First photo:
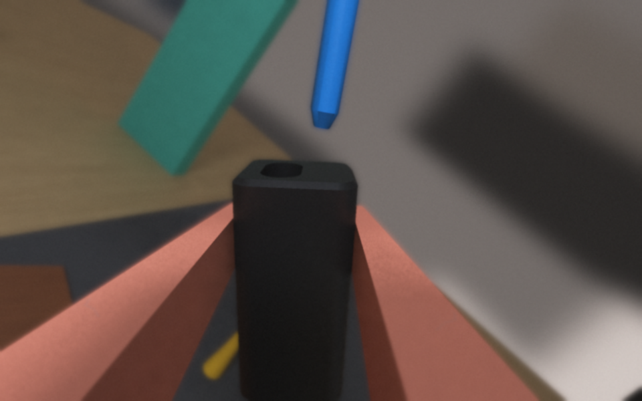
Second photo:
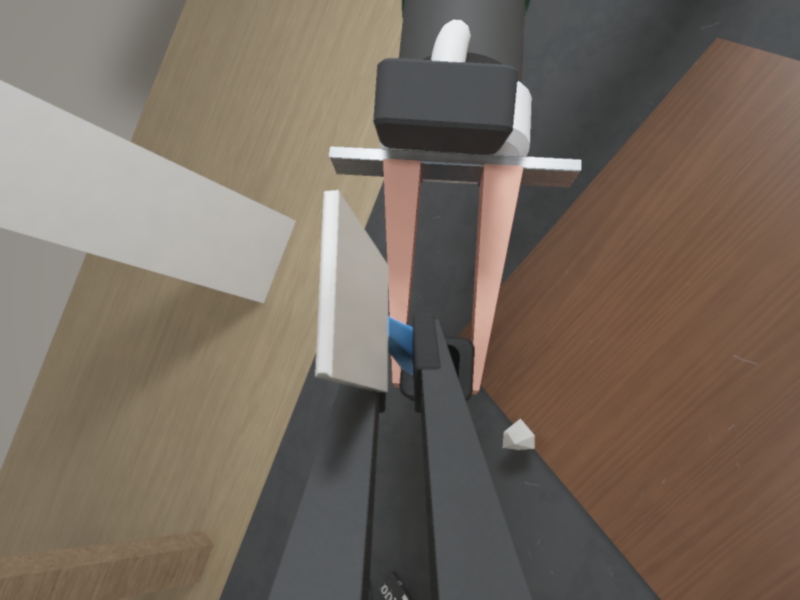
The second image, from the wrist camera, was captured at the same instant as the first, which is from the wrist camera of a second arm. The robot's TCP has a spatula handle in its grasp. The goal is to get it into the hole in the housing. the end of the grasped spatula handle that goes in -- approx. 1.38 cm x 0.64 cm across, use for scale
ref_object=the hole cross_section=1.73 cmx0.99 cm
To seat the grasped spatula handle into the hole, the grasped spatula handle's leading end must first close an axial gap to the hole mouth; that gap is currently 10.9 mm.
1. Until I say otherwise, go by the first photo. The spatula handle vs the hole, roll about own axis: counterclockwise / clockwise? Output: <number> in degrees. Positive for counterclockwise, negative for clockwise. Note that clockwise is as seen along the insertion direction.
5
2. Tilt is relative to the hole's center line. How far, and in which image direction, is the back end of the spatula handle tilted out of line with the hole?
7° to the right
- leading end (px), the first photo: (321, 126)
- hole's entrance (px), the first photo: (282, 169)
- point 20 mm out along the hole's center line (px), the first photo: (283, 86)
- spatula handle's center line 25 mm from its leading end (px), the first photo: (340, 14)
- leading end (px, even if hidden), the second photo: (423, 362)
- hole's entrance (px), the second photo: (447, 365)
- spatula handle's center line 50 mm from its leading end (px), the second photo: (399, 341)
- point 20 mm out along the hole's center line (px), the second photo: (449, 360)
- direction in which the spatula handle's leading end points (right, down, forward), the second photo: [0.18, 0.24, 0.95]
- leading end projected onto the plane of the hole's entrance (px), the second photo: (423, 364)
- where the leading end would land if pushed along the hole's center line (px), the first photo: (319, 170)
